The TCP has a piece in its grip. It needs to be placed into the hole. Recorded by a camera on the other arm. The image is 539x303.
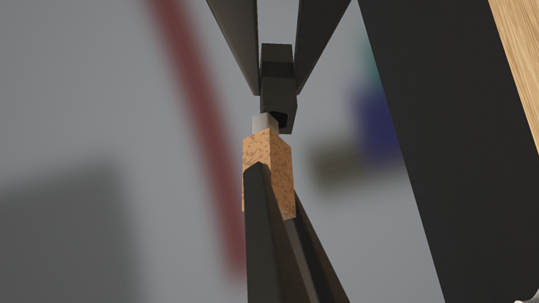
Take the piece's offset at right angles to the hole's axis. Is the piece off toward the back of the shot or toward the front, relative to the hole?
Toward the front
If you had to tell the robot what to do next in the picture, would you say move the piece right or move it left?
I'd say move it right.
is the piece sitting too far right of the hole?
no
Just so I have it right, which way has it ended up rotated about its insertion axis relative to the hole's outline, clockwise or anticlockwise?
Anticlockwise
